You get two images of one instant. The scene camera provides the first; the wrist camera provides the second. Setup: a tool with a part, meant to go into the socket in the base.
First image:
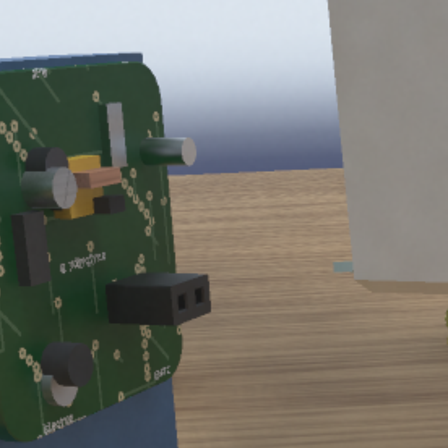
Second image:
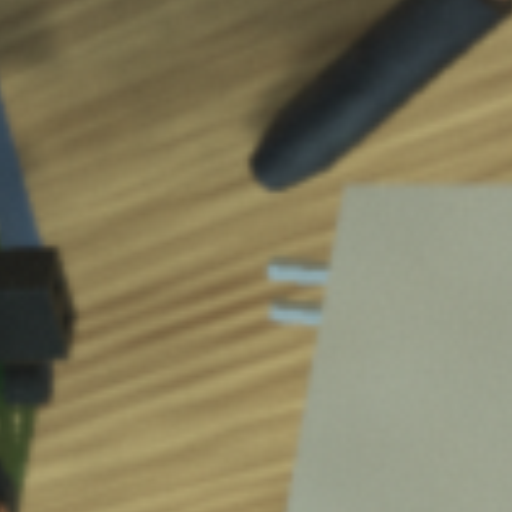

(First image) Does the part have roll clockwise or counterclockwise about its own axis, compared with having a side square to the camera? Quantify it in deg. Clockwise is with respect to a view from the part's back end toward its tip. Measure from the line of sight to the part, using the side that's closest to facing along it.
2 degrees clockwise
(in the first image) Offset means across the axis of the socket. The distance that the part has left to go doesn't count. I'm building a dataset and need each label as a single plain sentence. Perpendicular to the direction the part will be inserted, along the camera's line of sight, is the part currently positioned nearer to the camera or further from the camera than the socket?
It is positioned further from the camera.
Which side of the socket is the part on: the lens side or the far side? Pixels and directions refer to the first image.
the far side
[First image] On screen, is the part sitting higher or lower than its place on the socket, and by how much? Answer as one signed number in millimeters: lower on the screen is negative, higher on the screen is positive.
+5.5 mm
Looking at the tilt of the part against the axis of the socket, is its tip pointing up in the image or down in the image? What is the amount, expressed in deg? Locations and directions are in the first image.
6 degrees down
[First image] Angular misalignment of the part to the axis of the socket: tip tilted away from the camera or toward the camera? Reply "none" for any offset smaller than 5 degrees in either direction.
none
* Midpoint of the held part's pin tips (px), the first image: (343, 267)
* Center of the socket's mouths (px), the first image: (191, 299)
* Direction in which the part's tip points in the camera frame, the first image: [-0.92, 0.03, 0.40]
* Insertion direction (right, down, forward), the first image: [-0.93, -0.06, 0.35]
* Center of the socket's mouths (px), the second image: (63, 304)
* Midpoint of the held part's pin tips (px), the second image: (270, 288)
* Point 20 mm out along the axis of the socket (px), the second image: (259, 303)
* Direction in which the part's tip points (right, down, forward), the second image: [-0.99, -0.10, 0.05]
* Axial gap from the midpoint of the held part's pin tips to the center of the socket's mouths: 22.1 mm
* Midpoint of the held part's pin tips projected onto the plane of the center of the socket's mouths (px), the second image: (42, 289)
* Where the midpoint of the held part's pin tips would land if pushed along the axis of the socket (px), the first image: (213, 264)
